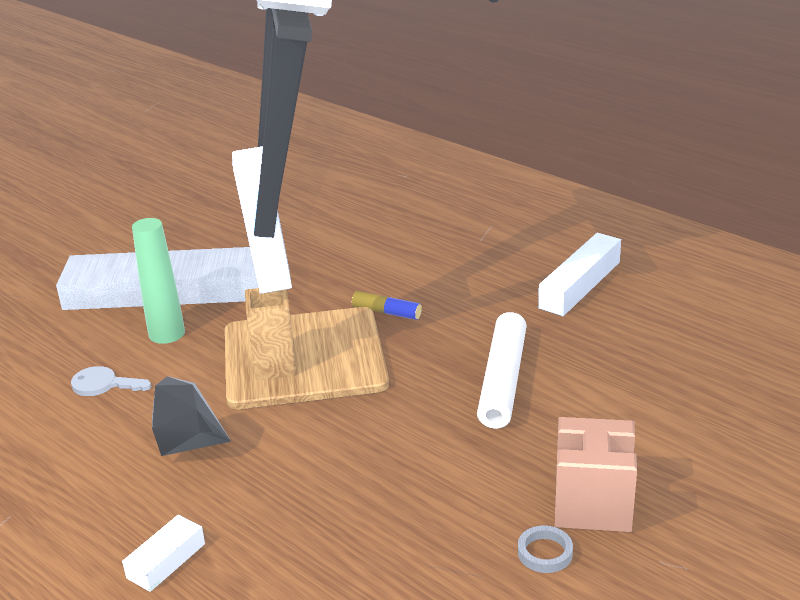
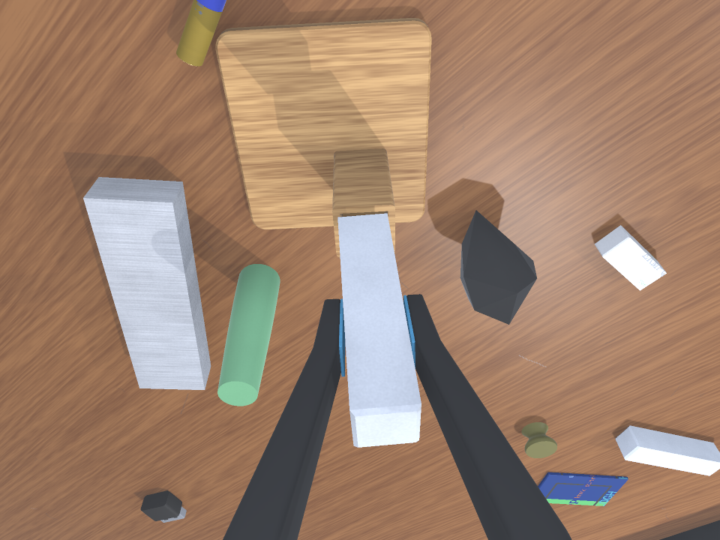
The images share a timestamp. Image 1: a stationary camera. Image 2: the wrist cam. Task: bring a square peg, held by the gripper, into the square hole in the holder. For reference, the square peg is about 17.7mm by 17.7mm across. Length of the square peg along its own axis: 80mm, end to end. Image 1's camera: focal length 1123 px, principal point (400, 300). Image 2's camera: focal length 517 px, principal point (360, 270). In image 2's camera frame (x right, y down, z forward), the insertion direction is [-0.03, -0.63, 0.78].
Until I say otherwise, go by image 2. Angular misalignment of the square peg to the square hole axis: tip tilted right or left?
left

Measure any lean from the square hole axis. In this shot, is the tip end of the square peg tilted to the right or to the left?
It's tilted to the left.

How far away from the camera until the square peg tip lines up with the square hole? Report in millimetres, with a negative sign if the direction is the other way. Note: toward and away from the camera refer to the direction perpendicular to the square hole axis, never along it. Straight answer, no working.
6

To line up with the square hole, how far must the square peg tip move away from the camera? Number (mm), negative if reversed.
6

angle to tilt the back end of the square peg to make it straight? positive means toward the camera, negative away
+4°

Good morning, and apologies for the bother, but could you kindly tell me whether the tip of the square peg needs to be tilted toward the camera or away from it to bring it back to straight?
Away

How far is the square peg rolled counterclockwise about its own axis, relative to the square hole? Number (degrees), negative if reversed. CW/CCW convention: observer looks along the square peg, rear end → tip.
0

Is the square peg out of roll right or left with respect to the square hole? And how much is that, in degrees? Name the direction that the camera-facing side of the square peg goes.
0°
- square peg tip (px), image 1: (275, 283)
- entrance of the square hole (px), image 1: (266, 298)
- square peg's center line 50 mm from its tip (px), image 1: (259, 205)
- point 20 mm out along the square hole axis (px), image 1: (262, 267)
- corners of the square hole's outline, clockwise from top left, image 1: (249, 291), (281, 287), (283, 304), (250, 308)
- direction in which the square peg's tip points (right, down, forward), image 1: [0.11, 0.82, 0.57]
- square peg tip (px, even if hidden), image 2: (363, 232)
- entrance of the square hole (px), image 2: (364, 232)
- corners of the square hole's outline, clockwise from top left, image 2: (339, 213), (388, 211), (388, 249), (342, 252)
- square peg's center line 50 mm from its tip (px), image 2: (375, 337)
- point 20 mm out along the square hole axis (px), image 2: (366, 264)
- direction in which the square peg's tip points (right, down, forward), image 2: [-0.07, -0.68, 0.73]
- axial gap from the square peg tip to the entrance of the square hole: 8 mm
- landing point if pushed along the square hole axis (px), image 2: (362, 220)
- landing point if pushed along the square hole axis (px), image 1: (276, 296)
